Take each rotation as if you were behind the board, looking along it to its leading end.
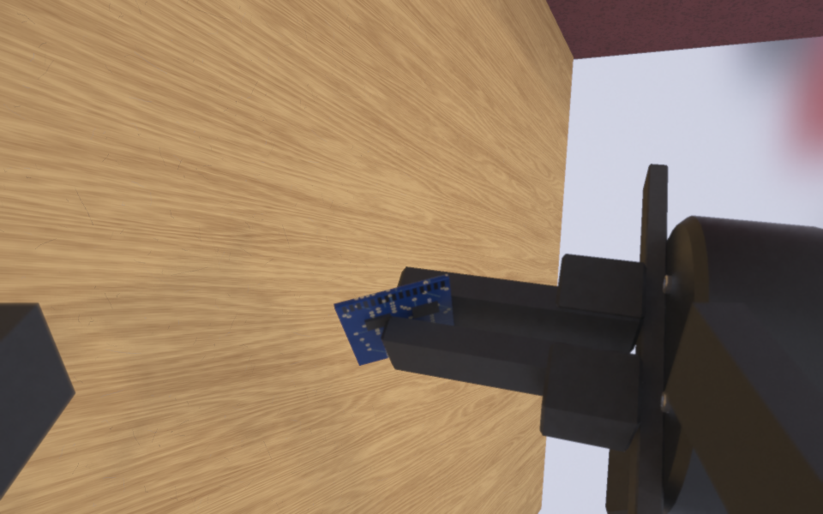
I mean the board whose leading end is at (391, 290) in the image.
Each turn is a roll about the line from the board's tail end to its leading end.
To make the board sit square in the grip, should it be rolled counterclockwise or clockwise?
counterclockwise
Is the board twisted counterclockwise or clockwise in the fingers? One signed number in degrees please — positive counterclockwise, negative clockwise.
-28
